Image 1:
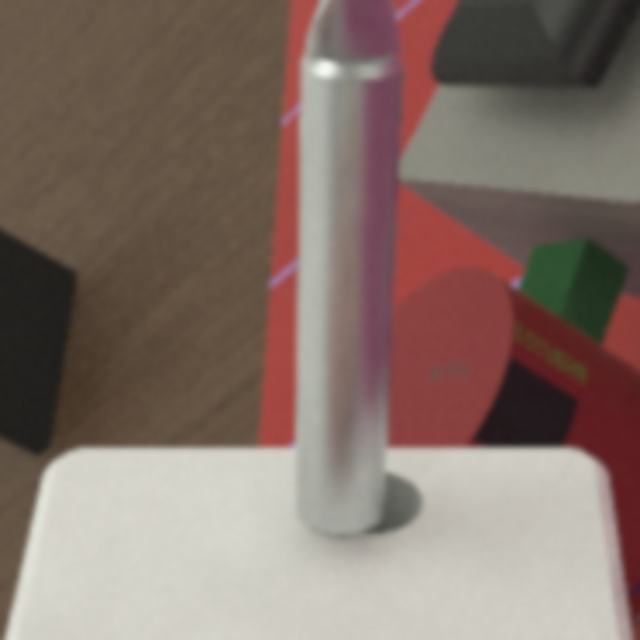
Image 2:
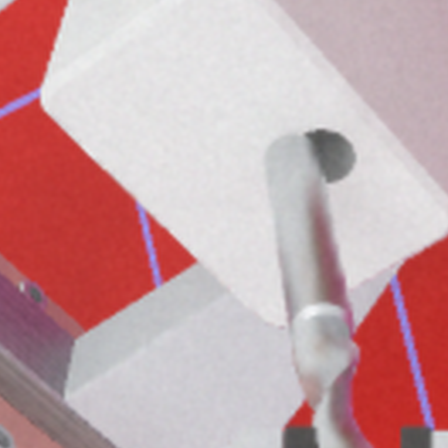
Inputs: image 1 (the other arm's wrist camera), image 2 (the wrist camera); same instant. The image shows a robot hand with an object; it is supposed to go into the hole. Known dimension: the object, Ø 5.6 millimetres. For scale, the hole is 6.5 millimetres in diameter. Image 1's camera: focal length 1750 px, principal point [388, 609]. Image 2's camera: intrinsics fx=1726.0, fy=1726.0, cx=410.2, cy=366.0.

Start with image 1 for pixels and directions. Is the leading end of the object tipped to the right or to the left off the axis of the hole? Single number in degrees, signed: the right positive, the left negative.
-3
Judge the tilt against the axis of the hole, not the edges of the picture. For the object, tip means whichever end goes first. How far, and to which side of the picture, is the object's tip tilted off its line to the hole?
3° to the left
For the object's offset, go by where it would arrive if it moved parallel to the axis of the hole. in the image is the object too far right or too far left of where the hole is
too far left
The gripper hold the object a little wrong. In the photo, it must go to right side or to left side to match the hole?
Right side
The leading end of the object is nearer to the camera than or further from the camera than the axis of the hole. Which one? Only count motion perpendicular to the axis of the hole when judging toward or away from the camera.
Nearer
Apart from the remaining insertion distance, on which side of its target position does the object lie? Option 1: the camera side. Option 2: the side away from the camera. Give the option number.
1
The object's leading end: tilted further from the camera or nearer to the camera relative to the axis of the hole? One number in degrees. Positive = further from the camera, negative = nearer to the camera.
-9
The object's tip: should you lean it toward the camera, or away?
away
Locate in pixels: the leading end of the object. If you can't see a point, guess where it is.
[339, 518]
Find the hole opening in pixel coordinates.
[373, 501]
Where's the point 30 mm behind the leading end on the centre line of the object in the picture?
[353, 46]
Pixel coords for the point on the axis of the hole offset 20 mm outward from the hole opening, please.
[371, 232]
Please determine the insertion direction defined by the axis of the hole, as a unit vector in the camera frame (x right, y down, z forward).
[0.00, 0.73, 0.68]
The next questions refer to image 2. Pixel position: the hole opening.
[323, 156]
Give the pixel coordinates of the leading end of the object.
[291, 156]
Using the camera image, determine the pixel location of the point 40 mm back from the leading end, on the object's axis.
[336, 411]
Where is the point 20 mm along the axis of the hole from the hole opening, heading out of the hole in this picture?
[313, 283]
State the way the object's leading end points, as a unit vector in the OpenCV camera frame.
[-0.14, -0.61, 0.78]
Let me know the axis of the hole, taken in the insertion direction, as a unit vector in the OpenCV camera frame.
[0.01, -0.66, 0.75]
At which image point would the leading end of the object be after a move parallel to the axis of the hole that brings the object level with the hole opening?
[291, 153]
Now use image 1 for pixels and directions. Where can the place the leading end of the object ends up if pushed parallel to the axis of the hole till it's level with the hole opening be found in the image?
[339, 524]
